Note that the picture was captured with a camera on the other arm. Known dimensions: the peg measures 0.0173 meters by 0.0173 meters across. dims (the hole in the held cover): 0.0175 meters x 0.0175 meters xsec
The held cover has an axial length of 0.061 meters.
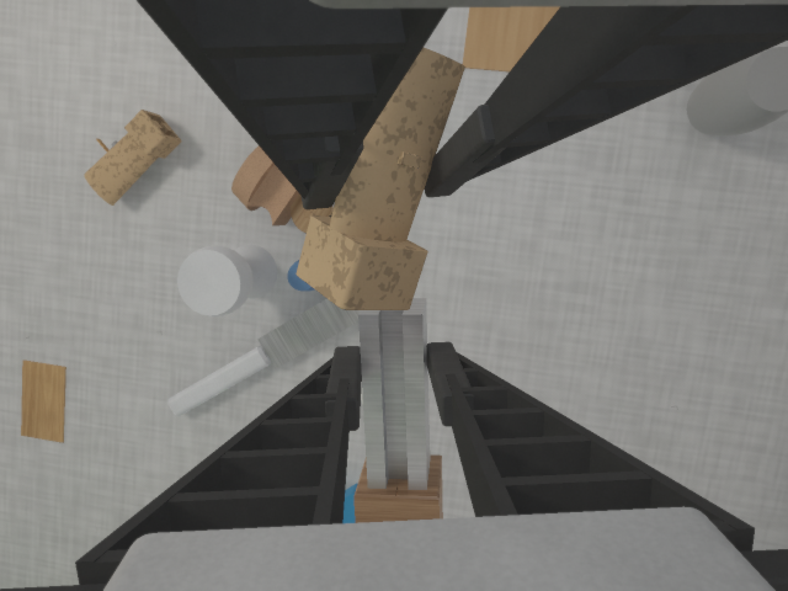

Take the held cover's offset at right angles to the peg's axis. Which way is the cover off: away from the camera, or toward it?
toward
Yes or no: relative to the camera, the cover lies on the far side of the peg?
No
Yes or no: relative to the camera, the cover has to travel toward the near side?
No
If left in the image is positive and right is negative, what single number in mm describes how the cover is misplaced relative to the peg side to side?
+10.9 mm
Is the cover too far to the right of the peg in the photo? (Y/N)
N
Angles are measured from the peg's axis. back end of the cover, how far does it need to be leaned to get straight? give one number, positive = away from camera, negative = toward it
+4°
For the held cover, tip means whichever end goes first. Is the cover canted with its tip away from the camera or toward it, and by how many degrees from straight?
Tip away from the camera, 4°
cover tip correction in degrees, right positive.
18
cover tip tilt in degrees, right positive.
-18
